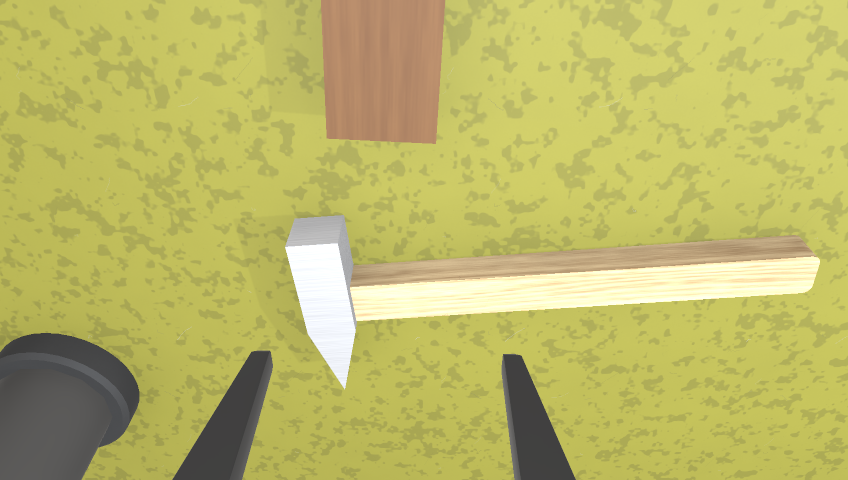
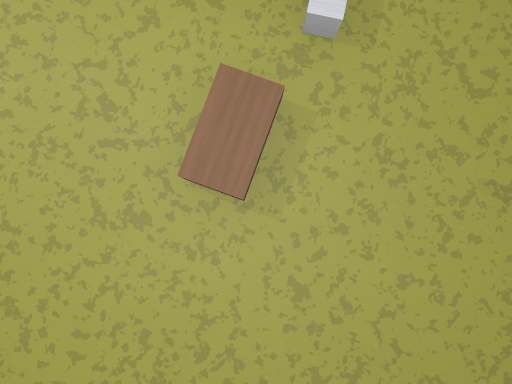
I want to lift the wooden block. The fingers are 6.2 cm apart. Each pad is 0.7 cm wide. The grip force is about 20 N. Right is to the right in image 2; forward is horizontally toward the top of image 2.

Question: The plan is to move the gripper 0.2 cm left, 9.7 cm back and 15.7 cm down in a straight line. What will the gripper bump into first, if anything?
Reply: The wooden block
